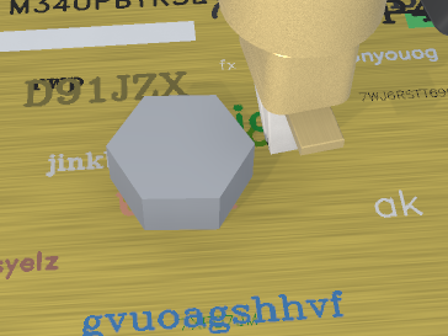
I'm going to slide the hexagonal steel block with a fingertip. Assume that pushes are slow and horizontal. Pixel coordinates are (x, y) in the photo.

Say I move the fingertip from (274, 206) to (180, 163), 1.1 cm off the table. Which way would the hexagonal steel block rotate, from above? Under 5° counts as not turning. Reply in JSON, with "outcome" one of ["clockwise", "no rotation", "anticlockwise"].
{"outcome": "no rotation"}
